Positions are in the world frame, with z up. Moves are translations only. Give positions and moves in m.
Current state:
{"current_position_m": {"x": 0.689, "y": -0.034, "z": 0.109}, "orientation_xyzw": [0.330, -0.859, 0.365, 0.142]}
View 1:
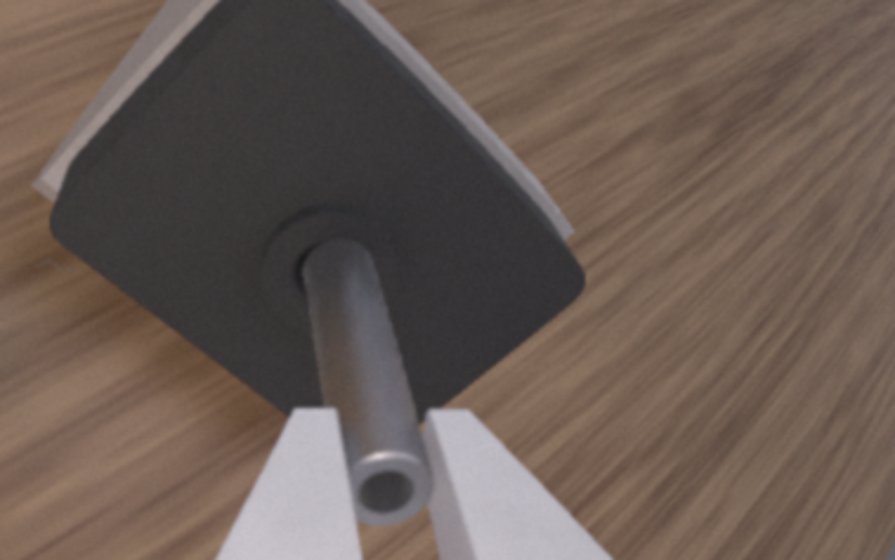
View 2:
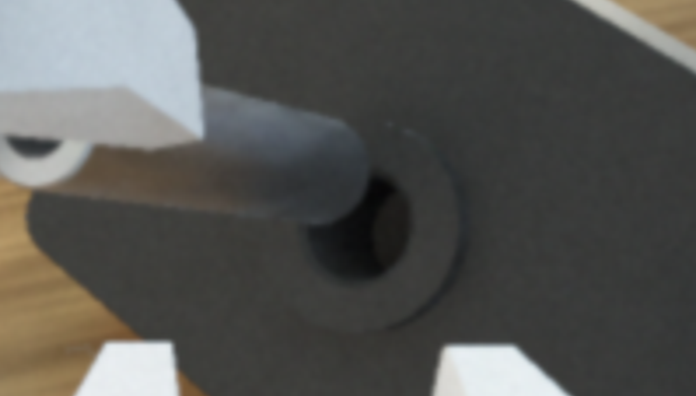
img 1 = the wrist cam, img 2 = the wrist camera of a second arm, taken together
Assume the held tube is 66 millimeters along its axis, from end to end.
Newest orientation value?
[0.330, -0.859, 0.365, 0.142]

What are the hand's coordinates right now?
{"x": 0.689, "y": -0.034, "z": 0.109}
